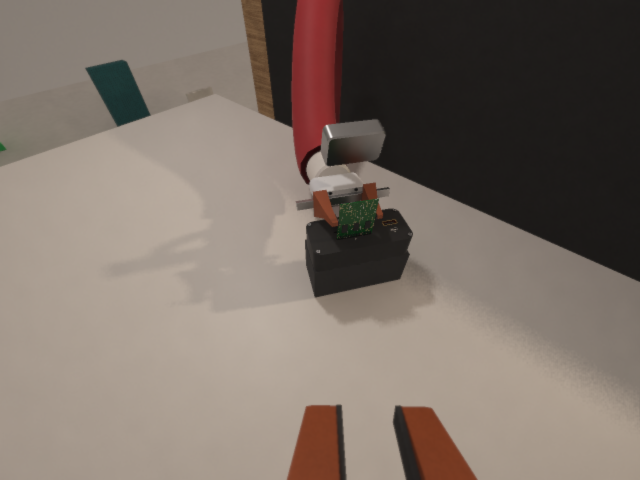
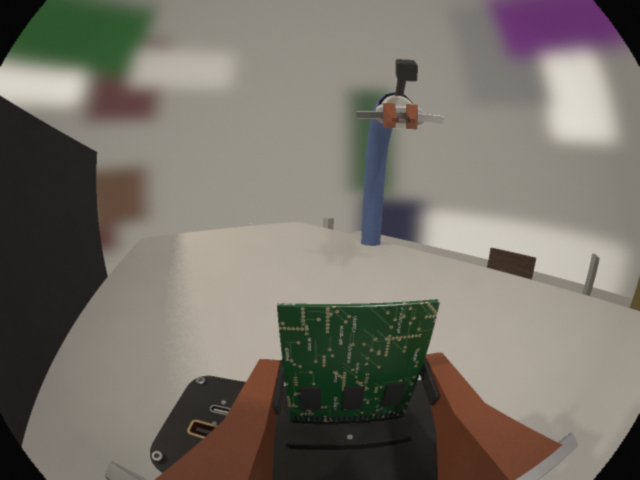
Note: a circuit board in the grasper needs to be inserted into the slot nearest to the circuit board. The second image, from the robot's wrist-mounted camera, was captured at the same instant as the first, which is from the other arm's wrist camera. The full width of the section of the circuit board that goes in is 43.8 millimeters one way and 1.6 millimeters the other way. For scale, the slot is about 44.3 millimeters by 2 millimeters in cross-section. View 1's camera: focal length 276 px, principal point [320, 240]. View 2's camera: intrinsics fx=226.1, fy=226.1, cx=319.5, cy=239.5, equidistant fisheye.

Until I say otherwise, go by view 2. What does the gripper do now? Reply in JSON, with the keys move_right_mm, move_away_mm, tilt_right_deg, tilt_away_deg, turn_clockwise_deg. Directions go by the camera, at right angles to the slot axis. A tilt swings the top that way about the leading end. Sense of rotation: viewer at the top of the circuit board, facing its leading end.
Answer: {"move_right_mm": 0.0, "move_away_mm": 0.0, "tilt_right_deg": 0, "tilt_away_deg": 0, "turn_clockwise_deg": 0}
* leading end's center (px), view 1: [354, 235]
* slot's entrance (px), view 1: [354, 236]
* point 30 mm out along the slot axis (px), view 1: [357, 218]
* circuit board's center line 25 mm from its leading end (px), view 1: [356, 220]
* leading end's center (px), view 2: [348, 419]
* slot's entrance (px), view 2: [348, 421]
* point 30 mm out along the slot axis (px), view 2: [356, 371]
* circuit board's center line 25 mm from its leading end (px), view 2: [354, 378]
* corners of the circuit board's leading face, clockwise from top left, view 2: [291, 417], [402, 412], [403, 415], [291, 420]
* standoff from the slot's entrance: 1.5 mm
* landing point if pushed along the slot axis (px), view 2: [348, 421]
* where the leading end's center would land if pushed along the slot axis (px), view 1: [354, 236]
